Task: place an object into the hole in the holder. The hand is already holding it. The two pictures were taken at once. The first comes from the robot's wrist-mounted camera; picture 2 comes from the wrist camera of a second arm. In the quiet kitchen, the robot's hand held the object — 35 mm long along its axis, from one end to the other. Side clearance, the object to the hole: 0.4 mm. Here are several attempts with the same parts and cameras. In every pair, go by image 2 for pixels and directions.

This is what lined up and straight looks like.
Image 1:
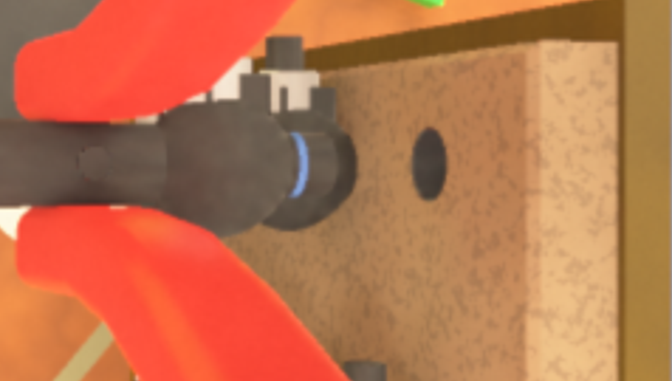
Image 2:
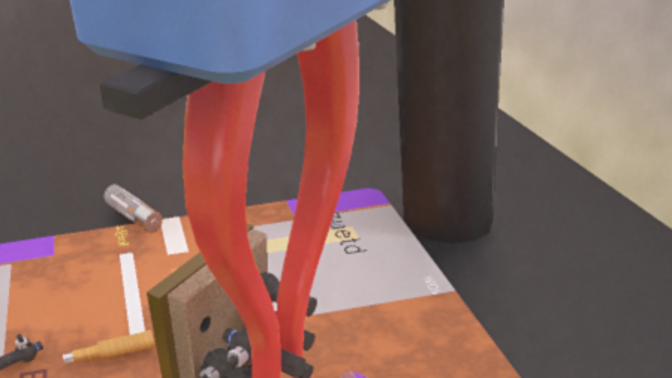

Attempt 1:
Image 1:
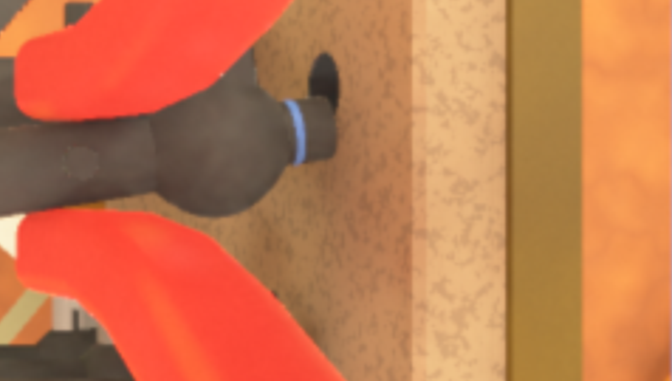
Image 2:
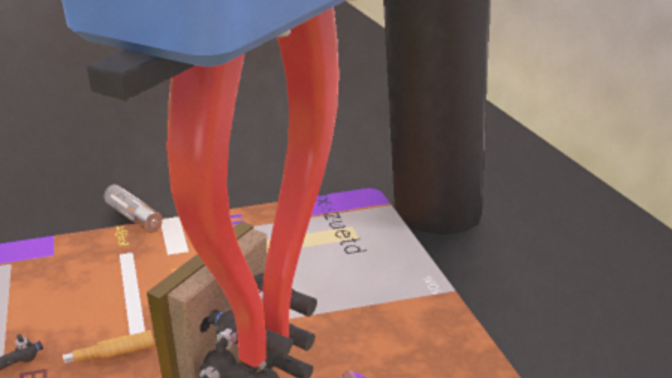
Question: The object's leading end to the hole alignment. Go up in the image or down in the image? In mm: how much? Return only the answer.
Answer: 4.3 mm down

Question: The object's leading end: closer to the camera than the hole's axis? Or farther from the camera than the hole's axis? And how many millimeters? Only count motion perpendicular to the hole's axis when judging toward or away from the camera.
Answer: 0.7 mm farther

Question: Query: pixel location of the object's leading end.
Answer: (212, 316)

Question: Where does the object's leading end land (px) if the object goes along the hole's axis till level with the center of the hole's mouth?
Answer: (210, 315)

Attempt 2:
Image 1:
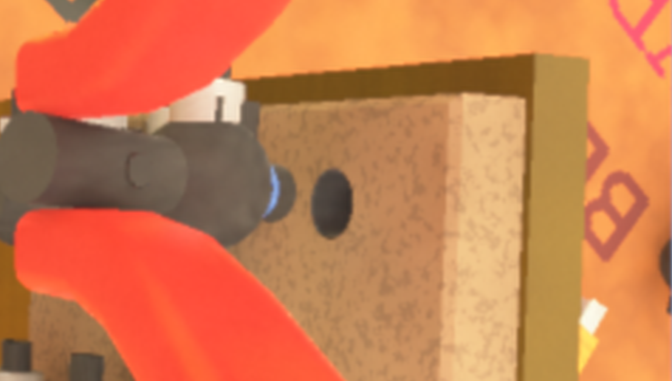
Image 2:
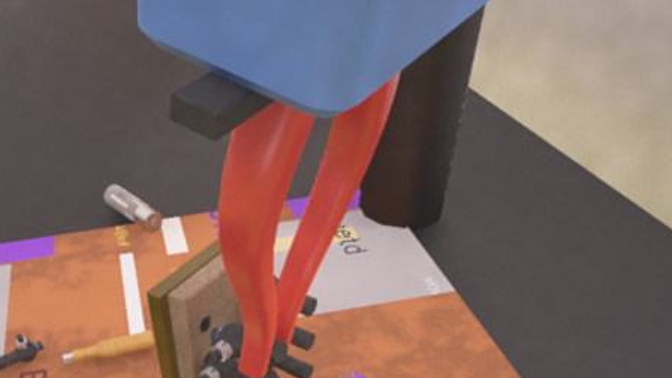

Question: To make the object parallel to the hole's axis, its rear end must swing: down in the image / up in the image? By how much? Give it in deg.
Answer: 8° down

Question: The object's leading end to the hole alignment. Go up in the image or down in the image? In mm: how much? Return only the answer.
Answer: 2.2 mm up

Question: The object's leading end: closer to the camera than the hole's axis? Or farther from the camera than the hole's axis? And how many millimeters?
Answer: 1.3 mm farther

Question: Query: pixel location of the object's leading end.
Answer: (215, 334)

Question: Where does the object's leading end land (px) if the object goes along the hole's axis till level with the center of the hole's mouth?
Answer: (204, 330)

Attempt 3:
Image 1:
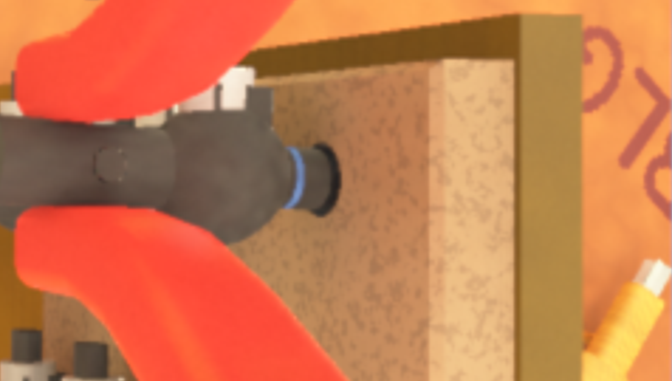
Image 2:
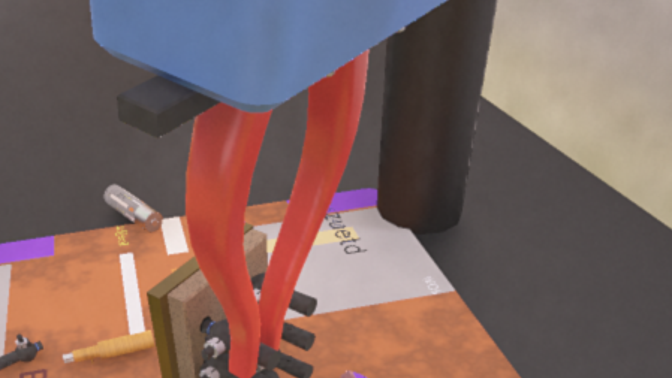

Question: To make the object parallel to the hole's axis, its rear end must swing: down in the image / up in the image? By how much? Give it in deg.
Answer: 2° up

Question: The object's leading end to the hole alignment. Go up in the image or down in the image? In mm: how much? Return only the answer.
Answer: 0.2 mm up

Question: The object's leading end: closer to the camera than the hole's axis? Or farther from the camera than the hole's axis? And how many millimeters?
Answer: 0.2 mm farther

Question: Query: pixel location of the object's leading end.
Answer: (206, 325)

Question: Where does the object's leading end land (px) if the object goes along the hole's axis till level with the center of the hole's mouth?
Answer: (205, 325)
